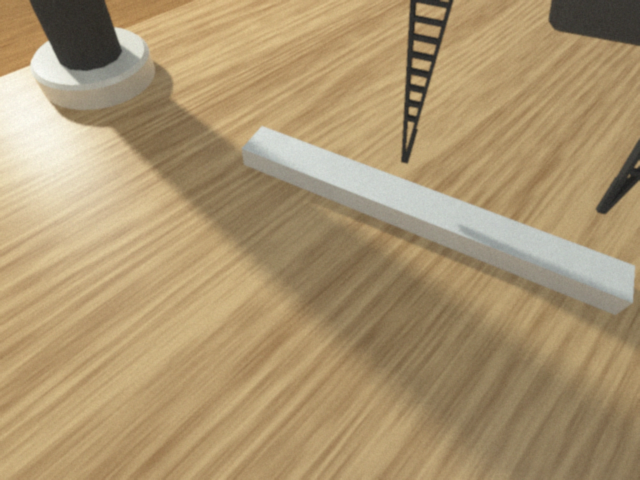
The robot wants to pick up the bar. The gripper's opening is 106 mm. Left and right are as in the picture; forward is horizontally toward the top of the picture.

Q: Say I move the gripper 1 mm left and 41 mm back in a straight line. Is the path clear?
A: Yes
